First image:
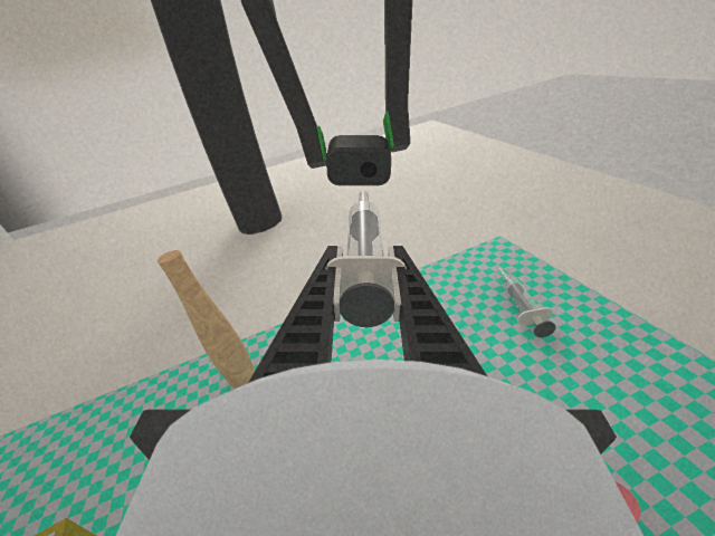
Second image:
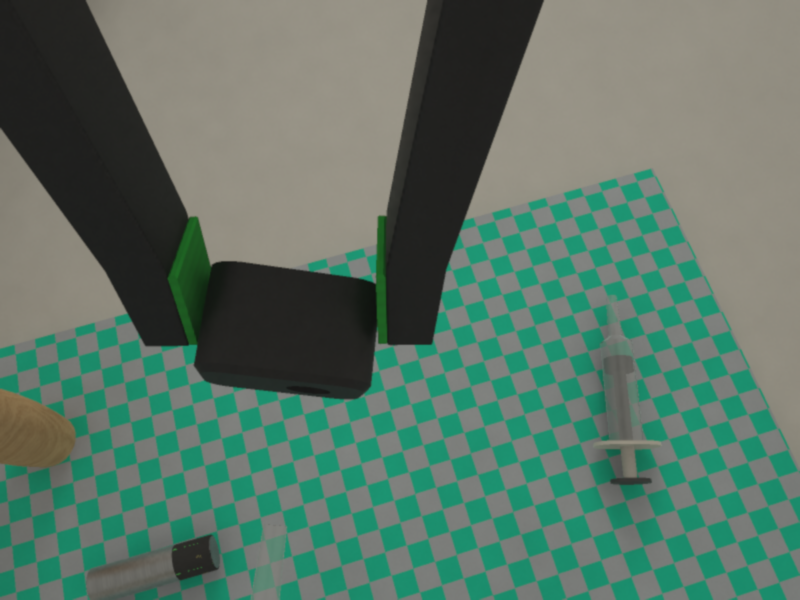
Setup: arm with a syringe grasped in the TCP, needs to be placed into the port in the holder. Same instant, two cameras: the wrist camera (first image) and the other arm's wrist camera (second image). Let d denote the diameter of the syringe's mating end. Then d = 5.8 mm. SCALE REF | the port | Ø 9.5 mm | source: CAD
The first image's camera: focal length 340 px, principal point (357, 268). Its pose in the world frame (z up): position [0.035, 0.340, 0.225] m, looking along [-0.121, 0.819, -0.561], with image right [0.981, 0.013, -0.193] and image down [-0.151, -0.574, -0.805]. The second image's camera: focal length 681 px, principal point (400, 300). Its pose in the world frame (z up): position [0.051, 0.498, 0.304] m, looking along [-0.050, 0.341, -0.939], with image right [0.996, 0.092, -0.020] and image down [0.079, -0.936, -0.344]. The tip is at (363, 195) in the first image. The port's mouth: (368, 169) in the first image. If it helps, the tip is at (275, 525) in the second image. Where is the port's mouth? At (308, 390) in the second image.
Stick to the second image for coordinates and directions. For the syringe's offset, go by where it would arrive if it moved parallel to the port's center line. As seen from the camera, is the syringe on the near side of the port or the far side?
far
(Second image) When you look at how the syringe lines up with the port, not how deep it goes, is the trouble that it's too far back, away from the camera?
Yes
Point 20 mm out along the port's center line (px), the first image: (369, 185)
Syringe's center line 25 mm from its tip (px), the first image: (364, 218)
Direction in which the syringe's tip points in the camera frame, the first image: [0.00, -0.58, 0.82]
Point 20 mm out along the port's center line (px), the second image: (296, 487)
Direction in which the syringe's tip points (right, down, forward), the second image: [0.08, -0.94, 0.34]
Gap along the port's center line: 28 mm
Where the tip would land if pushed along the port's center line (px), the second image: (293, 389)
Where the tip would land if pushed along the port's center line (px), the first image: (363, 172)
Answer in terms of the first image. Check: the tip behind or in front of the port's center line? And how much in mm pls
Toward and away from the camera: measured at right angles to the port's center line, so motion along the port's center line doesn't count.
2 mm behind
